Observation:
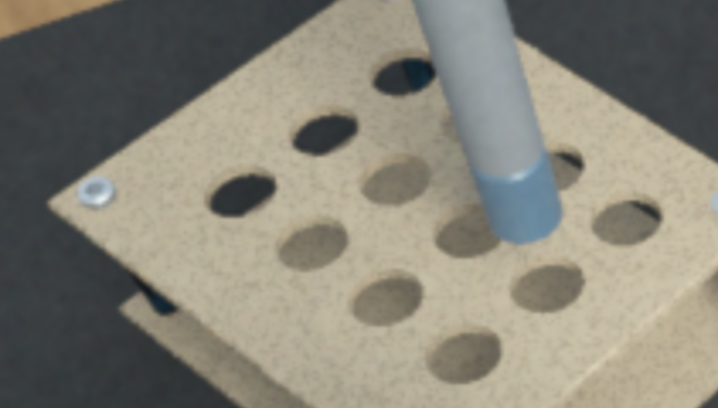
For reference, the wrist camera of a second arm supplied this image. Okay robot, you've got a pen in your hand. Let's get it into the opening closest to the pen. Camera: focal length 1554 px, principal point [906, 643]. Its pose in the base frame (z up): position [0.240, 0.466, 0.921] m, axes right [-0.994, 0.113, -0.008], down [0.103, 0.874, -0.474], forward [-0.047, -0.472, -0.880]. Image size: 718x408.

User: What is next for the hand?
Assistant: It's lined up and straight, so push it straight in.
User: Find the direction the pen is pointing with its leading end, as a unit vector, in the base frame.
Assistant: [0.00, 0.00, -1.00]
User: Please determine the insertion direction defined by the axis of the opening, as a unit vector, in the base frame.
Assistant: [0.00, 0.00, -1.00]
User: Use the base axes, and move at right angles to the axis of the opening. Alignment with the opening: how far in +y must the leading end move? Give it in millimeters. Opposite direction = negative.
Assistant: 0.0
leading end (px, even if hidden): [527, 221]
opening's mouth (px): [547, 284]
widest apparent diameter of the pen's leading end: 61 px
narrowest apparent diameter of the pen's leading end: 44 px
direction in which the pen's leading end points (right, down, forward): [0.01, 0.47, 0.88]
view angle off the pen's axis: 45.3°
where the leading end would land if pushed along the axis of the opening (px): [547, 284]
